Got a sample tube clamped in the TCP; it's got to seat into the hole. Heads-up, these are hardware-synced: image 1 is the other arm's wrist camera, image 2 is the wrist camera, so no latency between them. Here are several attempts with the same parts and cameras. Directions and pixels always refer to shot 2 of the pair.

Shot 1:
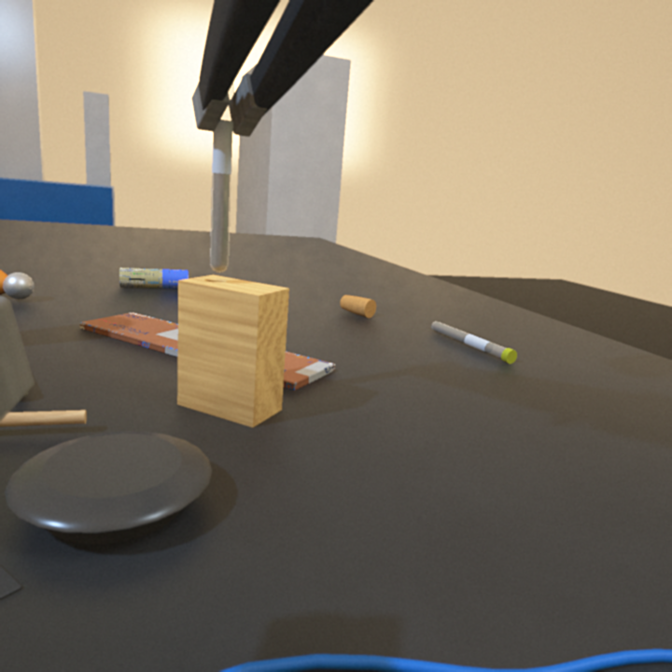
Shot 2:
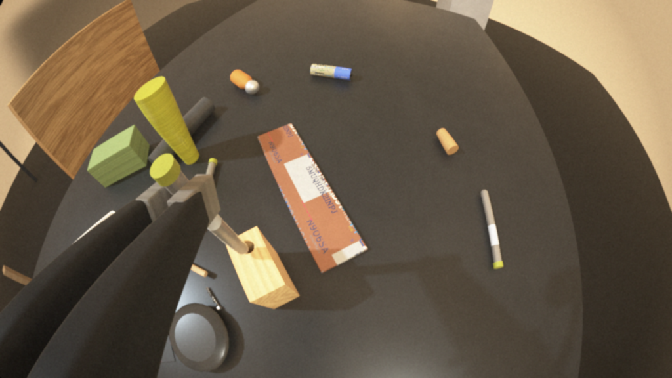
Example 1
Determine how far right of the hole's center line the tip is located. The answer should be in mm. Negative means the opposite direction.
-0.1
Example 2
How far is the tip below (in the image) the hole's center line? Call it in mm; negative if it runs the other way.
+4.9
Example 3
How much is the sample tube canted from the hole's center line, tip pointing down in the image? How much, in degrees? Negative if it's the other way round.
0

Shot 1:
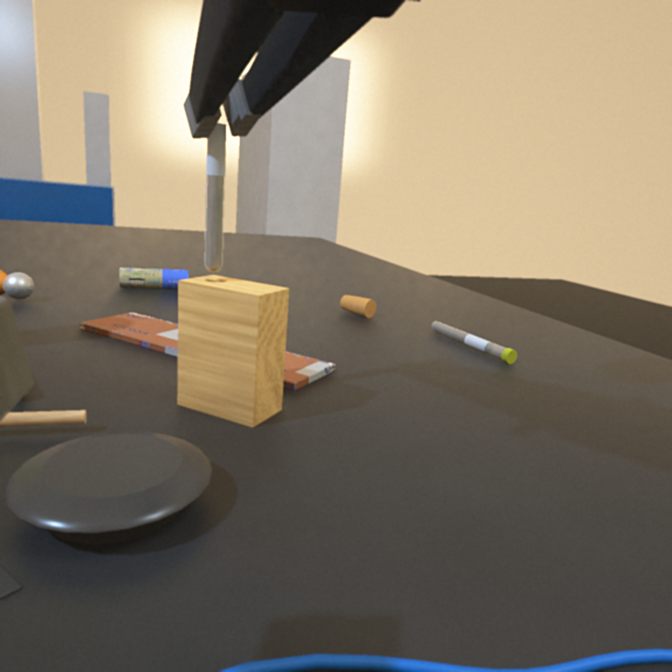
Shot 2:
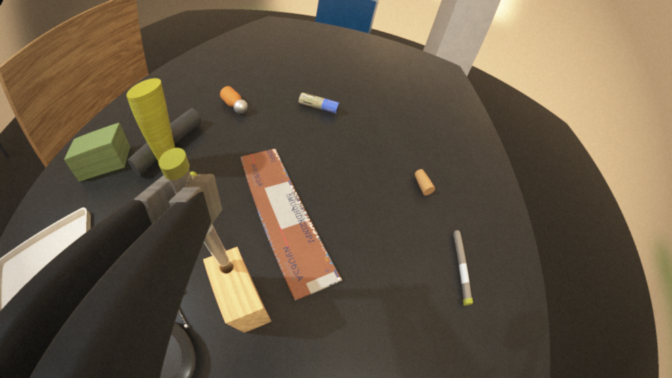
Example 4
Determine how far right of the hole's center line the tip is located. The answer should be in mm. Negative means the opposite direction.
-0.7
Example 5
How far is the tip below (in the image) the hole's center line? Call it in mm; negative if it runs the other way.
-1.6
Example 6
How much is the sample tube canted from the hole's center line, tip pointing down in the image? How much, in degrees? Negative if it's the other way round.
0

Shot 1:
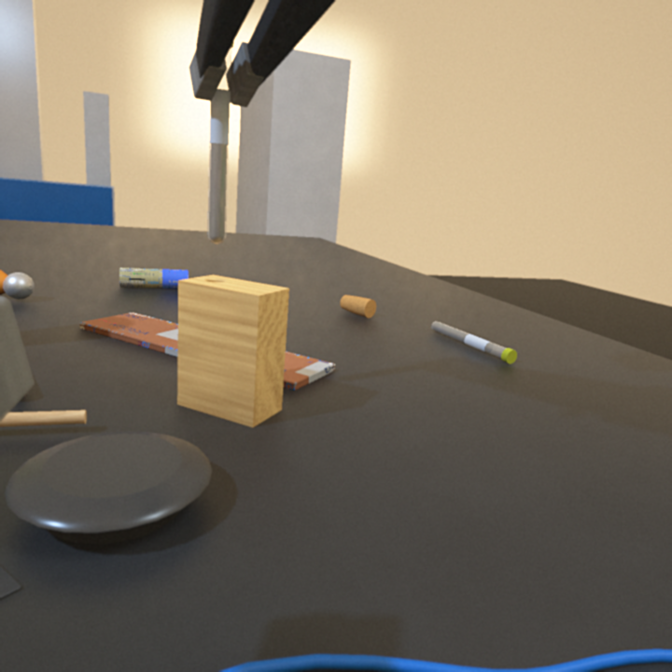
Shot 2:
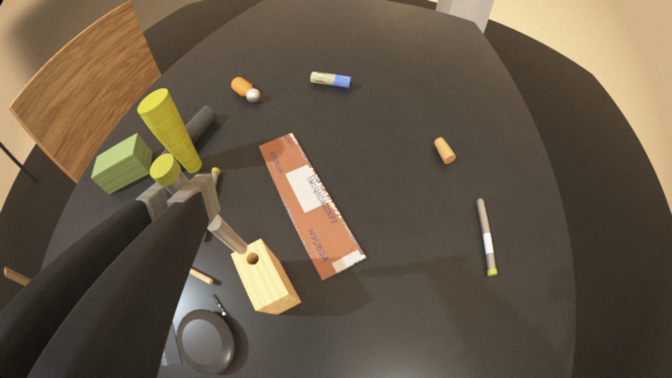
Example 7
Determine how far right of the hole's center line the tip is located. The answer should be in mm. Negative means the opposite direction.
0.0
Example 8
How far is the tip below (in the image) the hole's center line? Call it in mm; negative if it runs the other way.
0.0
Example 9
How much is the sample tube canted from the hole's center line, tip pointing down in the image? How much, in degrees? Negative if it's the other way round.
0

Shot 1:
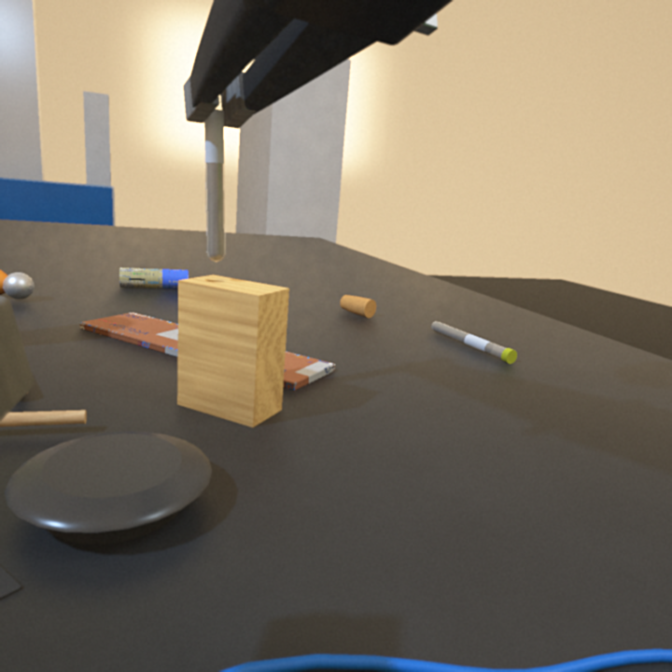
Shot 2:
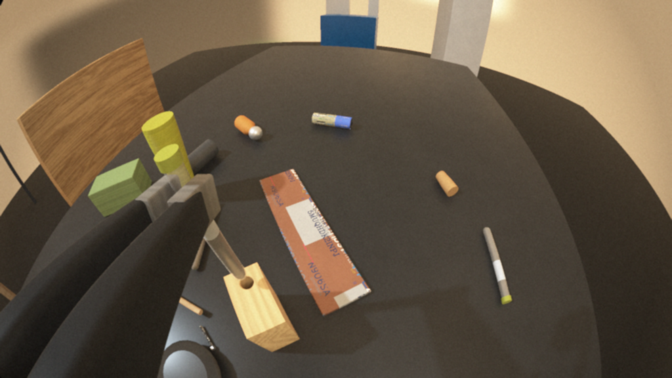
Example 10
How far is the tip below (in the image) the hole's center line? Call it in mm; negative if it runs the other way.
+0.3
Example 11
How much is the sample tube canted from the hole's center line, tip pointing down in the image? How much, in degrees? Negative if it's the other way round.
+2
